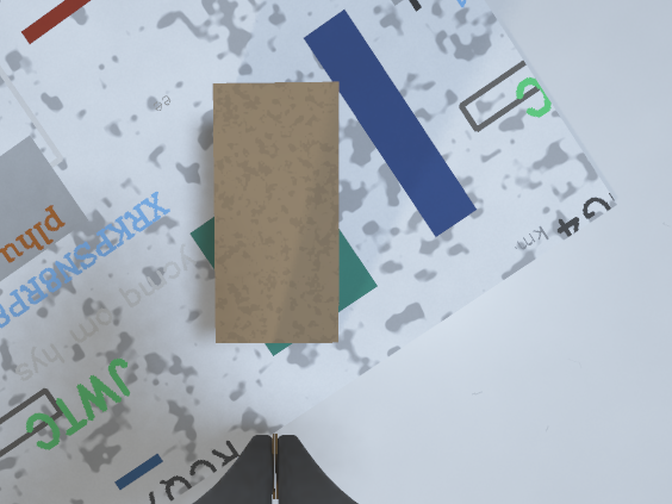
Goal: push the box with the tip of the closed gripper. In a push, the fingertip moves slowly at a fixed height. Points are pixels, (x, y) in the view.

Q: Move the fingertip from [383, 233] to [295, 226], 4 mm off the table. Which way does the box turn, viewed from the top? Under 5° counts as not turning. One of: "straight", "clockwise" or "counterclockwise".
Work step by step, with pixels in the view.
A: In the view, it goes mostly left.
The center of mass is at [276, 220].
The push's line passes through the center of mass.
Pushing left, through the center of mass, slides it with almost no turn.
Answer: straight
